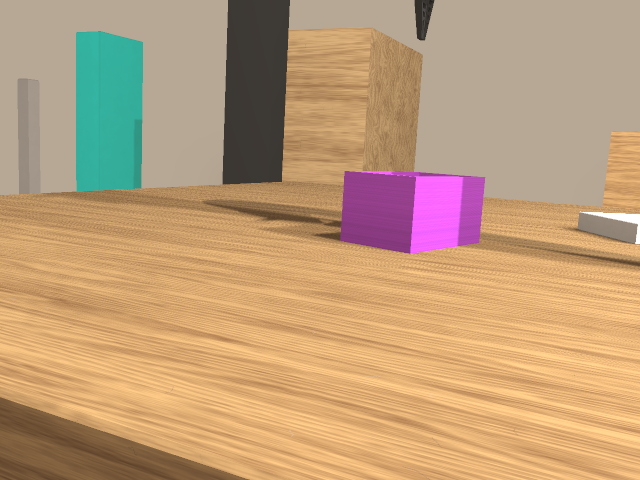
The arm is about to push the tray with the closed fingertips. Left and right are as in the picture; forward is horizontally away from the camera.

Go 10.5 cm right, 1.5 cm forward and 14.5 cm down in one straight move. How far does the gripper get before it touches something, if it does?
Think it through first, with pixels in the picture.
Path of the gripper's tip: (421, 39) to (523, 218)
Height above the table: 16.7 cm to 2.2 cm
Nothing is in the way.
Answer: All the way
